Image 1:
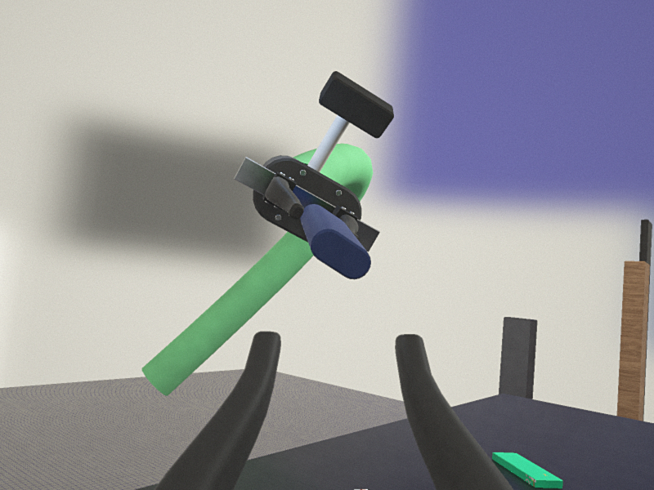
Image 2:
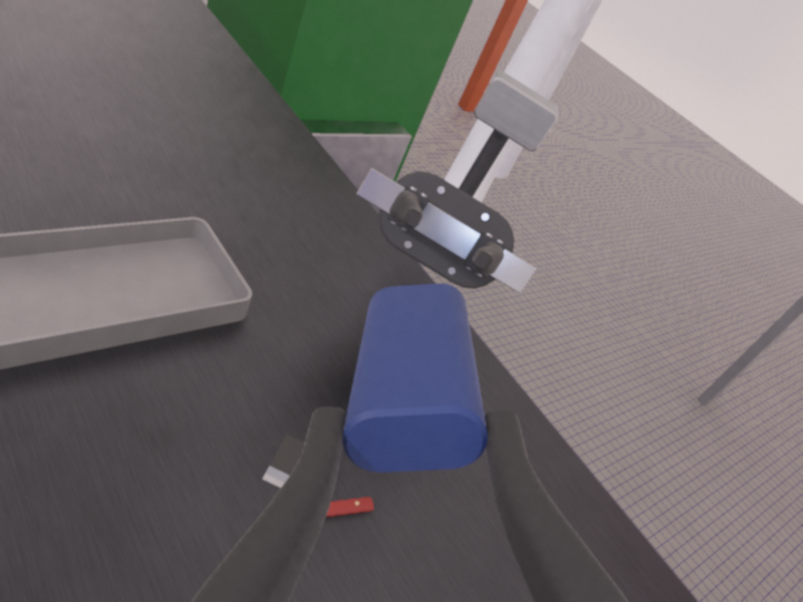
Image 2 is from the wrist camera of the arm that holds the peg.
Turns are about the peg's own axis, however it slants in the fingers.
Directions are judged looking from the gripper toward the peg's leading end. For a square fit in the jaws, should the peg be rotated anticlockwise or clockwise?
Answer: Clockwise
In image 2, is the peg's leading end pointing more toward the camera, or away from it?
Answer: Away
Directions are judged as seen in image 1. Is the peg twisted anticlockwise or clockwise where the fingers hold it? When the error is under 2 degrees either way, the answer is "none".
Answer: Clockwise
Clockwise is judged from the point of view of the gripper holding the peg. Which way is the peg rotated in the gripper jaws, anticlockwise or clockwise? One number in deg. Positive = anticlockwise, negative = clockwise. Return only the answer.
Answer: 5.0
